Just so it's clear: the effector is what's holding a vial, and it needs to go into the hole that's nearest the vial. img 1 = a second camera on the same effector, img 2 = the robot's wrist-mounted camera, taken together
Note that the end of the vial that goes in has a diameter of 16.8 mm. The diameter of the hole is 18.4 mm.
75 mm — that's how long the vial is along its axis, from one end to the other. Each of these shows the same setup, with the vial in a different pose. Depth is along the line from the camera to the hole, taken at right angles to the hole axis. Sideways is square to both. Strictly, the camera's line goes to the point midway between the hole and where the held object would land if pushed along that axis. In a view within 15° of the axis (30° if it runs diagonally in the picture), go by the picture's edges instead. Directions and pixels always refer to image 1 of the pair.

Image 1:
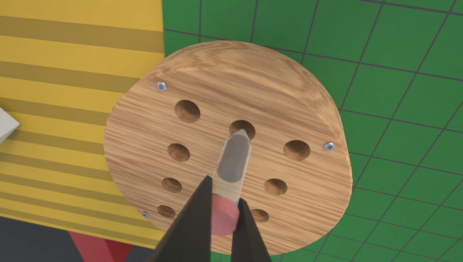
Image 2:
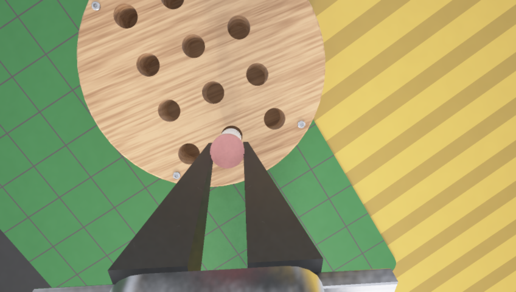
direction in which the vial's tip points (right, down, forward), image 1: [0.20, -0.58, 0.79]

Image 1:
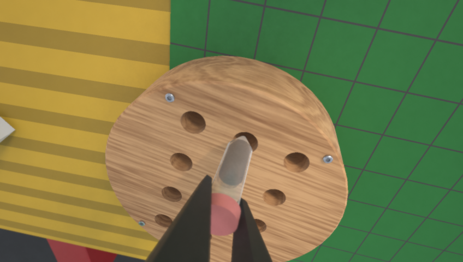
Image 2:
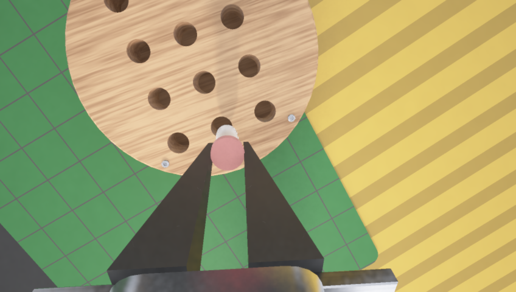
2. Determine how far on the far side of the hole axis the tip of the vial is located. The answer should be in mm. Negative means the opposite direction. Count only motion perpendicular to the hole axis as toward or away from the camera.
-5.2
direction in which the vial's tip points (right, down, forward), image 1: [0.19, -0.51, 0.84]

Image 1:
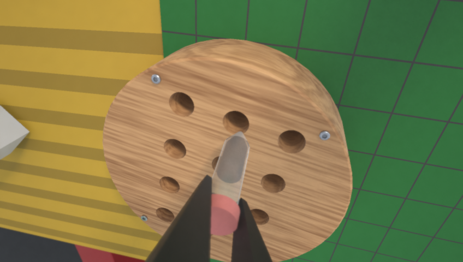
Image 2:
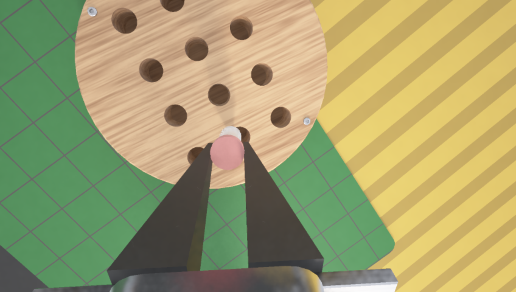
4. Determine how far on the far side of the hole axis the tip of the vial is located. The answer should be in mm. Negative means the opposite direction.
5.8
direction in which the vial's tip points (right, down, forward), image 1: [0.17, -0.55, 0.82]
